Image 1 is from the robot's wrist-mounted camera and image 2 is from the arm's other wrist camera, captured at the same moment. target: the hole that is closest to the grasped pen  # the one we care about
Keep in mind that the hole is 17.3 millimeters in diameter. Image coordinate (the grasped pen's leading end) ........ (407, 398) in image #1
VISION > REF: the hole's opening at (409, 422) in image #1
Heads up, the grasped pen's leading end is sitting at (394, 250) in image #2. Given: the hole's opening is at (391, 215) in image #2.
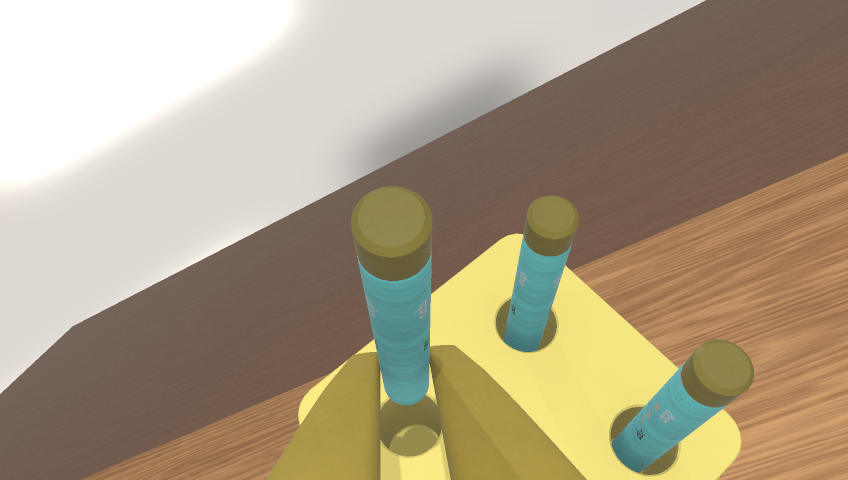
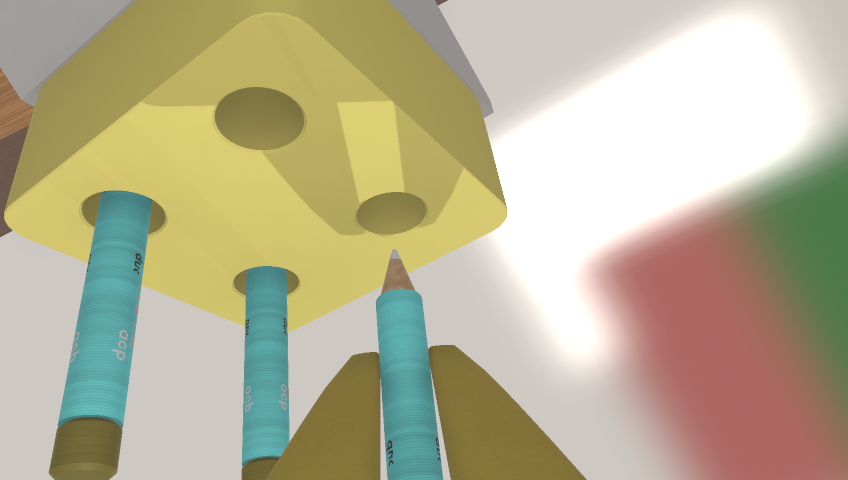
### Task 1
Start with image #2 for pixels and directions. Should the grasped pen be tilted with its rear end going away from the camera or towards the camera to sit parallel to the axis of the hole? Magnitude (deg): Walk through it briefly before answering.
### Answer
Leading end at (394, 250)
50 mm back along its center line: (412, 451)
If it were straight, that would be at (421, 453)
The difference has a component of 3.1 px towards the camera
At about 1.51 px/mm, that's 3.1 / 1.51 = 2.1 mm
Its rear end leans asin(2.1 / 50) = 2° that way, so its leading end points away from the camera
Answer: 2° away

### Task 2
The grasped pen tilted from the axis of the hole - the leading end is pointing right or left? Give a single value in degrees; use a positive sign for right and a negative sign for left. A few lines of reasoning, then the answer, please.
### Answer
Leading end at (394, 250)
50 mm back along its center line: (412, 451)
If it were straight, that would be at (421, 453)
The difference has a component of 7.8 px left
At about 4.98 px/mm, that's 7.8 / 4.98 = 1.6 mm
Its rear end leans asin(1.6 / 50) = 2° that way, so its leading end points right
Answer: +2

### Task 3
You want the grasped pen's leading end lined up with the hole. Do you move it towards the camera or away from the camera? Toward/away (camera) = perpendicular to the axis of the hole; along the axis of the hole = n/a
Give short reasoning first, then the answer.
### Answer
Image #2: leading end at (394, 250), hole at (391, 215)
Image #1: leading end at (407, 398), hole at (409, 422)
Let g be the gap along the axis, d the offset away from image #2's camera, and s the offset to the right in image #2
s ≈ -0.5 mm
In image #2 it looks 8.5 mm out along the axis: 0.8 g + 0.6 d = 8.5
In image #1 it looks 6.0 mm out along the axis: 0.25 g + 0.96 d + 0.1 s = 6.0
Solving: g = 7.3 mm, d = 4.4 mm
Answer: Towards

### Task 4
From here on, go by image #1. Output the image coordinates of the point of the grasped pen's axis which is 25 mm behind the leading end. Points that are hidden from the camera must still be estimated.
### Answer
(405, 370)

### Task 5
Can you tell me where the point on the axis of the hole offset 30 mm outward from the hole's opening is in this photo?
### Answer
(402, 388)

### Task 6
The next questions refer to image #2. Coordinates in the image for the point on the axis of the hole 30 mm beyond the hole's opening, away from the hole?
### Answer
(406, 323)

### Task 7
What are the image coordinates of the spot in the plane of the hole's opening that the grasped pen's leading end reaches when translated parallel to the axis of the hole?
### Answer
(391, 226)

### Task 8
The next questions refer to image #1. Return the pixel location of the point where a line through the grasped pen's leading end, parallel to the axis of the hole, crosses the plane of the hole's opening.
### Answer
(409, 406)
